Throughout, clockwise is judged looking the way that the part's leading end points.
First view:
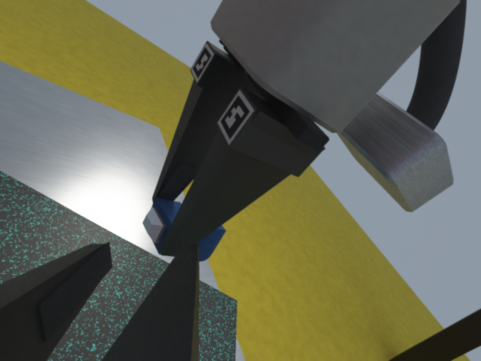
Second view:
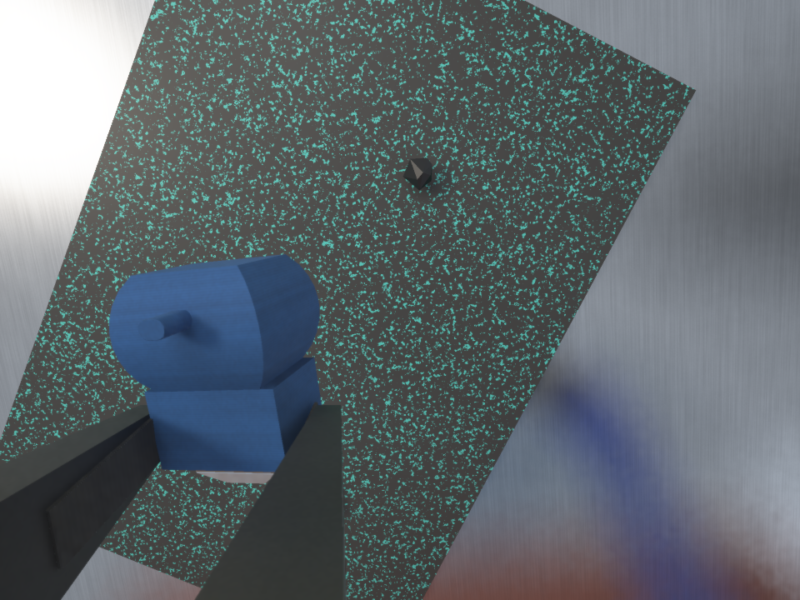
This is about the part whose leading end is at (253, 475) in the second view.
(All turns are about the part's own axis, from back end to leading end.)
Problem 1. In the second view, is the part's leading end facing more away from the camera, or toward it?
Away
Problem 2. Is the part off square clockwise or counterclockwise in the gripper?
Clockwise
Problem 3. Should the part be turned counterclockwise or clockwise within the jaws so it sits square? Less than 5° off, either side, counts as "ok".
Counterclockwise
